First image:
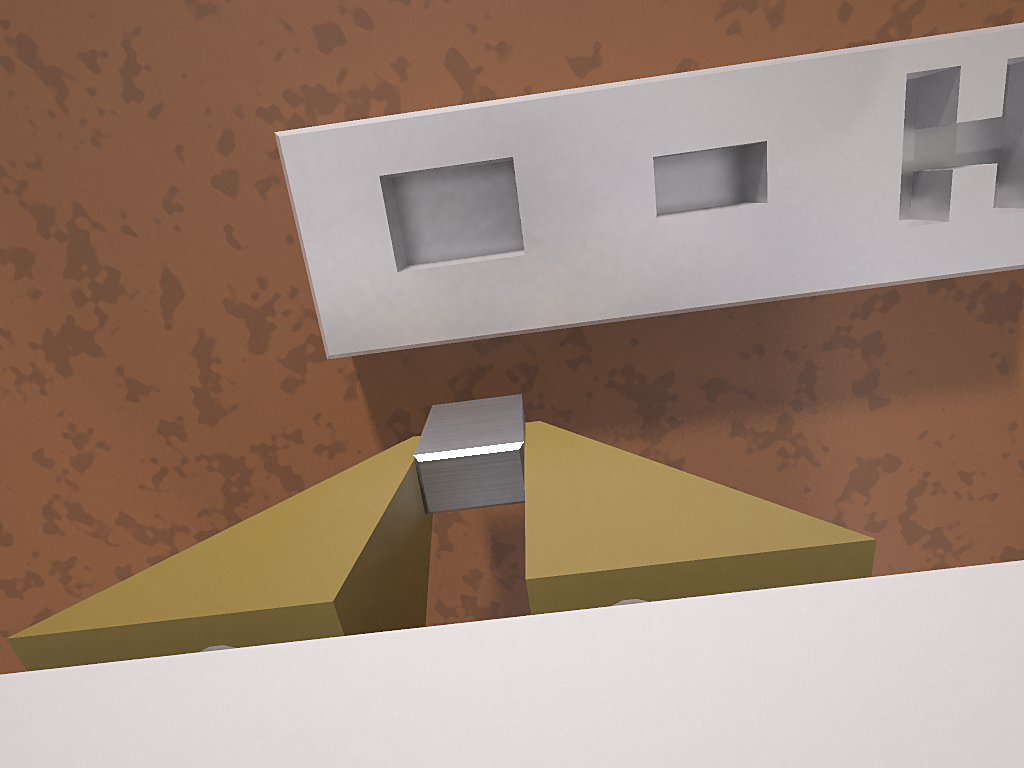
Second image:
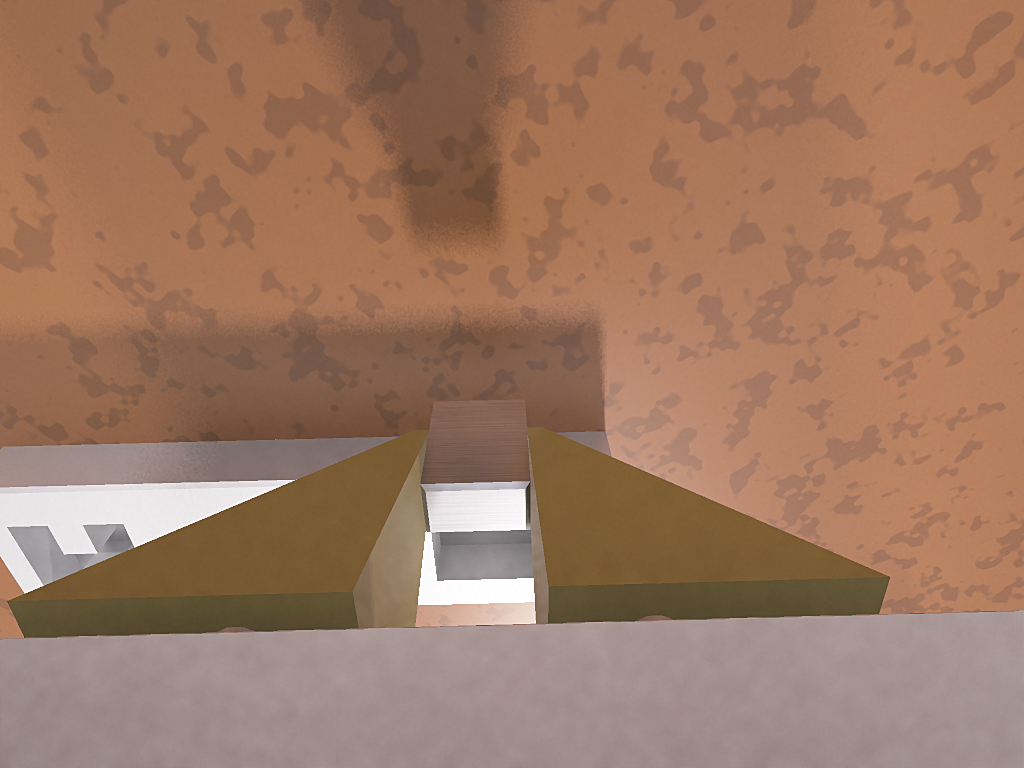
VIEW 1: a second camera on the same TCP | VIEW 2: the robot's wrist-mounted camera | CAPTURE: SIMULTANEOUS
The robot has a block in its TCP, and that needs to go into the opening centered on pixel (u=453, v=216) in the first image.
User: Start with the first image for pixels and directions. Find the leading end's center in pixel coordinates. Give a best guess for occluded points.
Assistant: (481, 423)

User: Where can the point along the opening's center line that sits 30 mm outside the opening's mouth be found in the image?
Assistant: (432, 224)

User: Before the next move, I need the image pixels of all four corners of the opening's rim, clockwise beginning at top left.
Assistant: (379, 175), (513, 156), (525, 255), (397, 272)

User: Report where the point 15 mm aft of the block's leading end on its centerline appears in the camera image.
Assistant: (476, 454)

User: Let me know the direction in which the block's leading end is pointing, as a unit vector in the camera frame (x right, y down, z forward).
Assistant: [0.00, -0.30, 0.95]

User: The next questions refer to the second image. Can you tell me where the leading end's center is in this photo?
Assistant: (480, 420)

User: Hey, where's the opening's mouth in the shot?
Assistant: (485, 554)

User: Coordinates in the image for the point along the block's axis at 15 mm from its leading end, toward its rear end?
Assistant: (478, 470)

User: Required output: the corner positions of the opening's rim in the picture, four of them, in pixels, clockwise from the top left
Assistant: (430, 529), (536, 526), (536, 578), (437, 580)

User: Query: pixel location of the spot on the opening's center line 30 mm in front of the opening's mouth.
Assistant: (482, 675)

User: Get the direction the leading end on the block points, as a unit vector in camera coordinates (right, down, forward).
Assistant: [-0.02, -0.53, 0.85]

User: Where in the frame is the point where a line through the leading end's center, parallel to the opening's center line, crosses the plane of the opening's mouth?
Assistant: (481, 415)

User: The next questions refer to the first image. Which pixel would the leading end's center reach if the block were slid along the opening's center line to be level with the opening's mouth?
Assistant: (481, 420)

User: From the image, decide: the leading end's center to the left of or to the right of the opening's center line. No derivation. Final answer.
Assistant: right

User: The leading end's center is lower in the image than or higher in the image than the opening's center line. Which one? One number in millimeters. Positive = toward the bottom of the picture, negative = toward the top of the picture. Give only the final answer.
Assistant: 39.2
